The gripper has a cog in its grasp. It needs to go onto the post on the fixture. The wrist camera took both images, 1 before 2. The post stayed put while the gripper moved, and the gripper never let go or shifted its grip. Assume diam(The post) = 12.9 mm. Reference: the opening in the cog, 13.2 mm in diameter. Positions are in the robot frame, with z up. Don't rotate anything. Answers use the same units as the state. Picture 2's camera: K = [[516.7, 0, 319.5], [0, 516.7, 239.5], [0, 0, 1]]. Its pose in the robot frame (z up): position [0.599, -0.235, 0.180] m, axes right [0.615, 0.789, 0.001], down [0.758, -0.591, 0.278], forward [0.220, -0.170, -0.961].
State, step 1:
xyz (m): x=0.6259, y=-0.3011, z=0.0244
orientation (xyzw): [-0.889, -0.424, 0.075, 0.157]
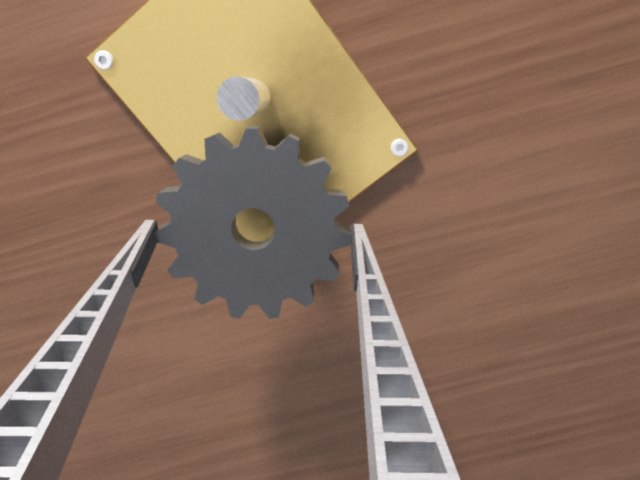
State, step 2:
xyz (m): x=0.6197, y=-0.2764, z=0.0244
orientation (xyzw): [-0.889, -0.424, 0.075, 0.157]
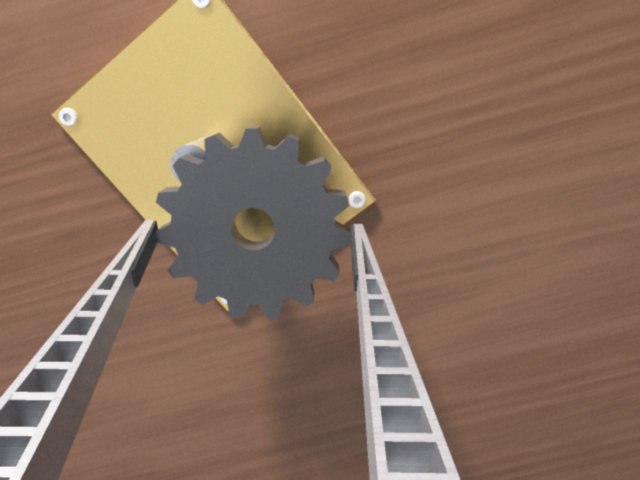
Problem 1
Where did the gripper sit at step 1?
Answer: x=0.6259, y=-0.3011, z=0.0244

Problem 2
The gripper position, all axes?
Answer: x=0.6197, y=-0.2764, z=0.0244

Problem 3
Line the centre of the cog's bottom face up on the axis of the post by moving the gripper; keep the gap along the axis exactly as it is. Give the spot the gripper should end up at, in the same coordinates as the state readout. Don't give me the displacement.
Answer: x=0.5932, y=-0.2813, z=0.0244
